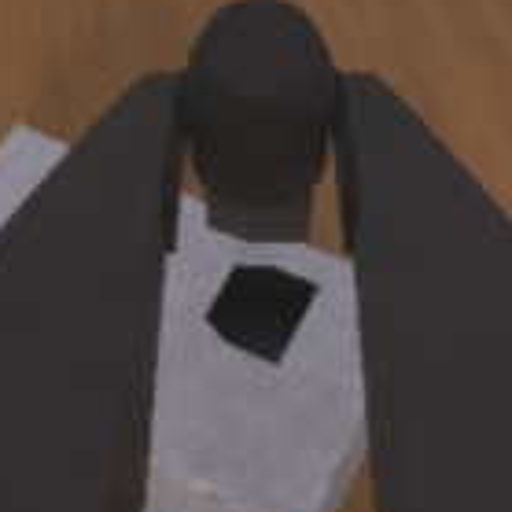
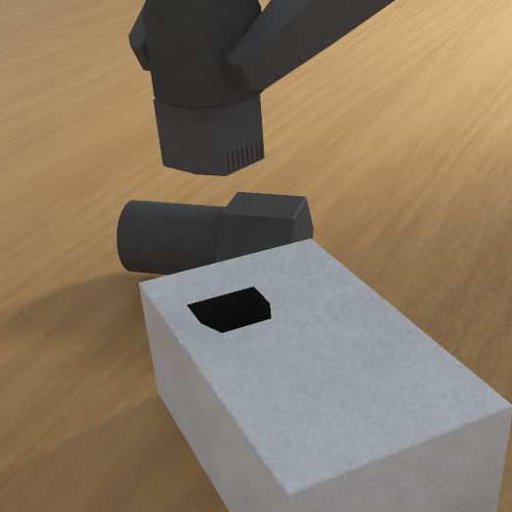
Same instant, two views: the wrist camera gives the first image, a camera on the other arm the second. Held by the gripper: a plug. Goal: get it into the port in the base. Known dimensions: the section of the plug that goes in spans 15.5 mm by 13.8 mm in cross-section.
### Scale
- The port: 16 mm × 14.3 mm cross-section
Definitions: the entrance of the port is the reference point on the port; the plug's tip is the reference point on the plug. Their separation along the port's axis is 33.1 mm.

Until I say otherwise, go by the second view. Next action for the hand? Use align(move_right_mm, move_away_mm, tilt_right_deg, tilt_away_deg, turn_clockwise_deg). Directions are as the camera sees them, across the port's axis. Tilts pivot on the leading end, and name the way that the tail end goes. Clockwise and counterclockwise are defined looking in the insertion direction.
align(0.0, 0.0, 0, -1, 26)
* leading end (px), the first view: (257, 195)
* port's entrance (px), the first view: (259, 308)
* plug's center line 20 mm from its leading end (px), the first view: (259, 109)
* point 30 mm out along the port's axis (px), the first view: (258, 207)
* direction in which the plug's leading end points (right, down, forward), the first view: [-0.02, 0.64, 0.77]
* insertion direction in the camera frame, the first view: [0.00, 0.65, 0.76]
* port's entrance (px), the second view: (233, 310)
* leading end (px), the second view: (218, 161)
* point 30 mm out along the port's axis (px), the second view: (219, 176)
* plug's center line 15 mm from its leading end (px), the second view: (209, 79)
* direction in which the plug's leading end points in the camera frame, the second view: [0.03, 0.83, 0.56]
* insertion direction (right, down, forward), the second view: [0.02, 0.82, 0.57]
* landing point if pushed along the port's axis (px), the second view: (233, 310)
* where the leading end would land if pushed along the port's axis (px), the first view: (258, 307)
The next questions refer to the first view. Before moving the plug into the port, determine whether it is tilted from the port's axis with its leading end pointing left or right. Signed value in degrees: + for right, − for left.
-1
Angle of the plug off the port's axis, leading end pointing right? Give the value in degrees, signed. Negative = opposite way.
-1
